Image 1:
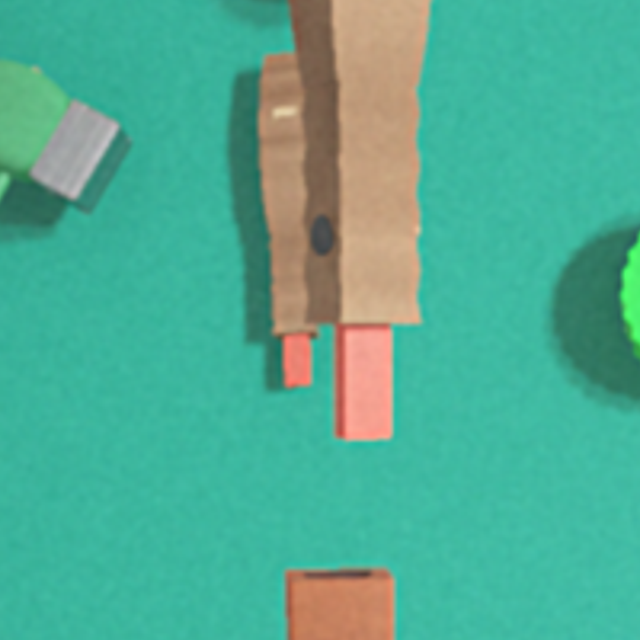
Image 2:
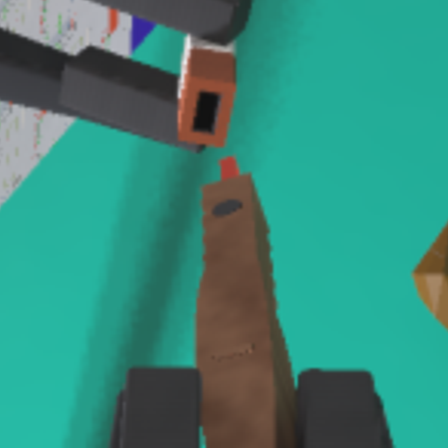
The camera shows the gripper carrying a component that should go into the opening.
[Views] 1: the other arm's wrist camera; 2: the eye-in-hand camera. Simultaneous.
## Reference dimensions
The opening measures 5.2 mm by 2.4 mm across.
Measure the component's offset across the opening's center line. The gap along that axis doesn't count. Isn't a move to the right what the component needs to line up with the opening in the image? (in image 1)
No
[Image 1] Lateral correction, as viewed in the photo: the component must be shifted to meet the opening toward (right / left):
Left
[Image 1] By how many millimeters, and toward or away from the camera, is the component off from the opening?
3.8 mm away from the camera.
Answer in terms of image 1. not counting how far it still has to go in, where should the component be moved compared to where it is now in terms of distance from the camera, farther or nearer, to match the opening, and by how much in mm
nearer, 3.8 mm
